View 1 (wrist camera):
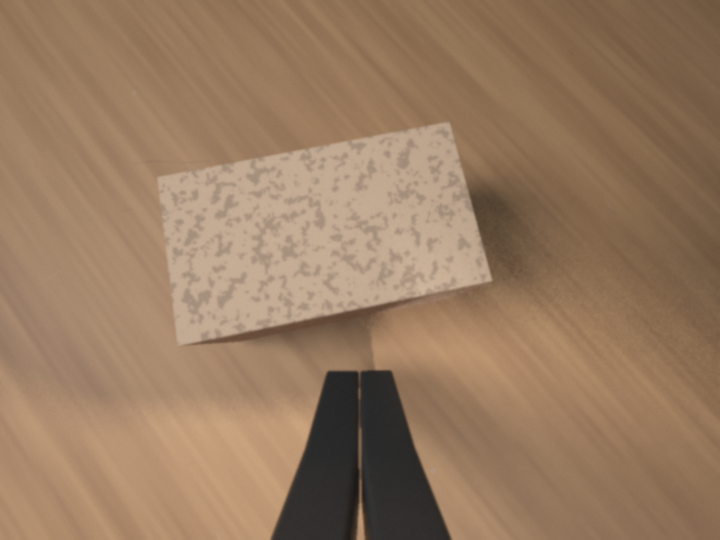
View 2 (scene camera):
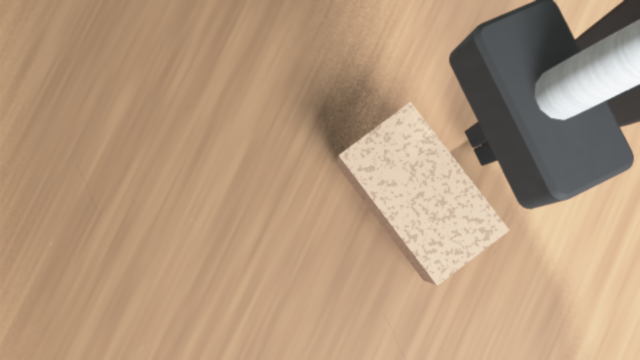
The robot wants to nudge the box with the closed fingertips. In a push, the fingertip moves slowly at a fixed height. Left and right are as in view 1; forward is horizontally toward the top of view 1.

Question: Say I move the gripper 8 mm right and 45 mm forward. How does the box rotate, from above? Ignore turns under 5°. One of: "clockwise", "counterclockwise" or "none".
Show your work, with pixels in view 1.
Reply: The push goes from (359, 394) to (387, 231).
In view 1, it goes mostly up.
The center of mass is at (328, 248). Projected to the push's height, it's at (330, 254).
The push's line passes right of the center of mass.
Pushing up, right of the center of mass, turns it counterclockwise.
Answer: counterclockwise
